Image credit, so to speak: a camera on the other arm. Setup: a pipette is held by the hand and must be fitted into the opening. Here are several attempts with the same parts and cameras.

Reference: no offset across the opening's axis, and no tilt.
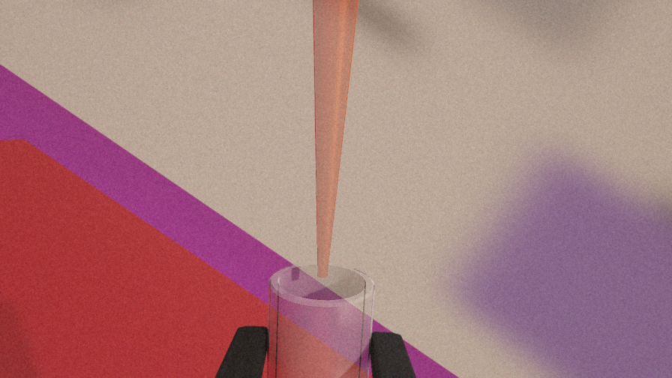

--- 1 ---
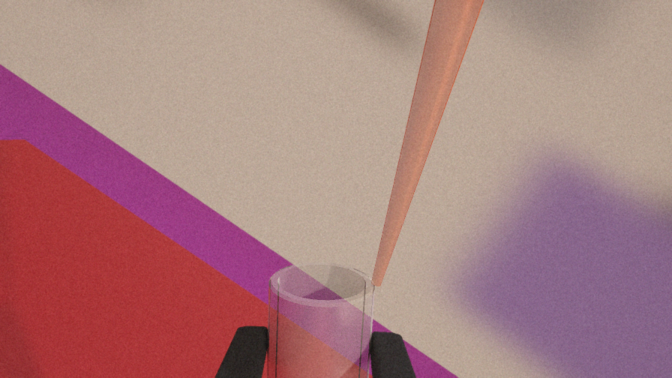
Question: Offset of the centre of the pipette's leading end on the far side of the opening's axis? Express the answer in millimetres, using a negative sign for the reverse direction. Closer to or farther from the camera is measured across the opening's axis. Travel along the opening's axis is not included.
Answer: -0.7
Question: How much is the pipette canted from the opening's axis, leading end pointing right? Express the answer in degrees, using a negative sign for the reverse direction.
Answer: -12
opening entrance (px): [322, 281]
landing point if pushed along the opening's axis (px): [375, 286]
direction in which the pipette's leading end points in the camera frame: [-0.26, 0.95, 0.15]

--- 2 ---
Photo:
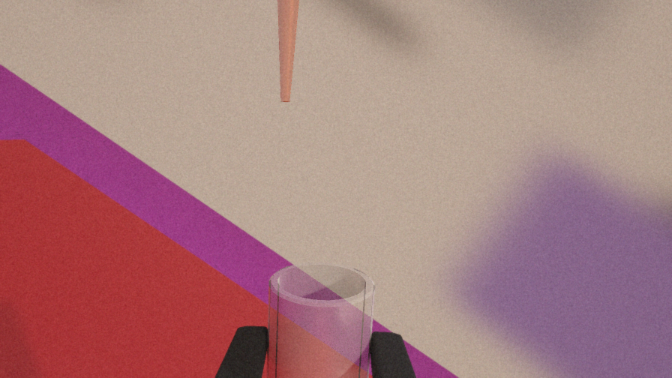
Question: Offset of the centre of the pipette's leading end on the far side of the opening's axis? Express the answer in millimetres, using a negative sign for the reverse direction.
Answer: 12.5
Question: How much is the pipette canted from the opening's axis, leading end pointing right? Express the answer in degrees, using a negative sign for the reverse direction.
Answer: 0
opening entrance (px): [322, 281]
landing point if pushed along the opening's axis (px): [280, 252]
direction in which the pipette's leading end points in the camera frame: [-0.05, 0.97, 0.22]

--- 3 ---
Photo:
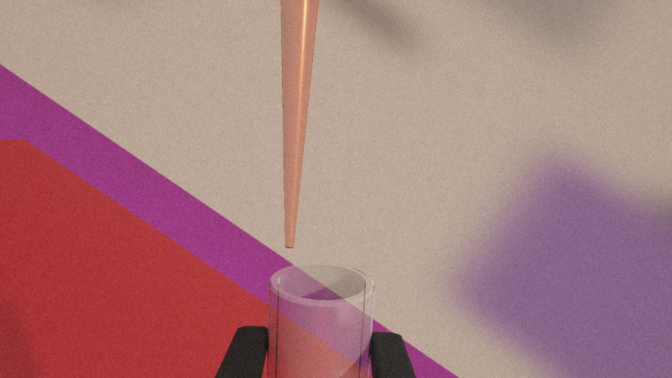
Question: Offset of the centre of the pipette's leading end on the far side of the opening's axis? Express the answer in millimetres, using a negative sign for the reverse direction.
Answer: 10.9
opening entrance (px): [322, 281]
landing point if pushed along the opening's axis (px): [289, 255]
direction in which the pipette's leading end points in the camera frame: [-0.04, 1.00, 0.02]

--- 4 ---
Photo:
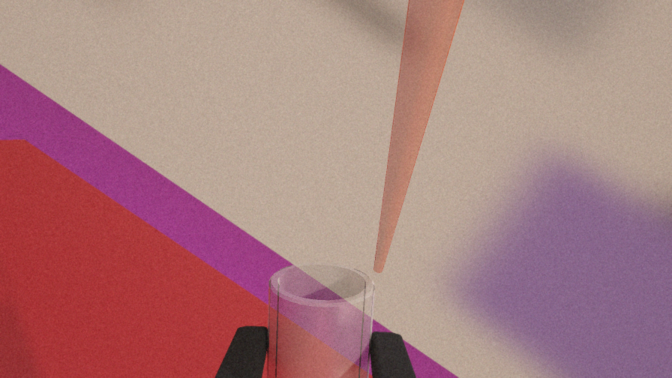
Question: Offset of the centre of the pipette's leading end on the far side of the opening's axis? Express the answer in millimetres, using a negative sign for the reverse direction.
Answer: 5.4
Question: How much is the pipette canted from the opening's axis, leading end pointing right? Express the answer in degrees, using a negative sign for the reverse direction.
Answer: -5
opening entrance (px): [322, 281]
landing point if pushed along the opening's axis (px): [377, 272]
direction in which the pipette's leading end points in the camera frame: [-0.12, 0.85, 0.52]

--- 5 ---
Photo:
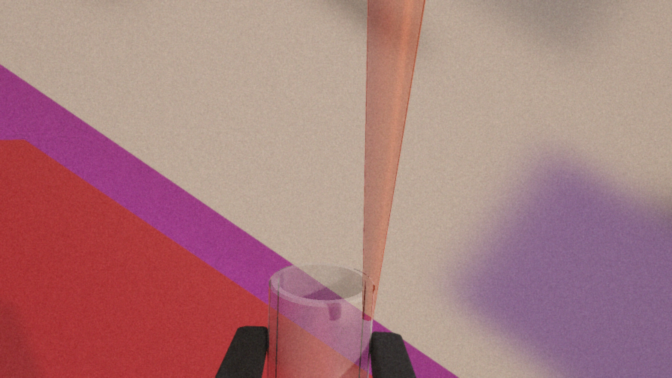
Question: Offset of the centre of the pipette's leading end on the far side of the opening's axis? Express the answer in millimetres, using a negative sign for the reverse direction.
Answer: -12.9
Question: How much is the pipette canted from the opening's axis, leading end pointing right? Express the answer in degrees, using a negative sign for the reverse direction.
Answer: -1
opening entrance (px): [322, 281]
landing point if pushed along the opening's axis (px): [367, 321]
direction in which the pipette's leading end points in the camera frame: [-0.06, 0.94, 0.33]
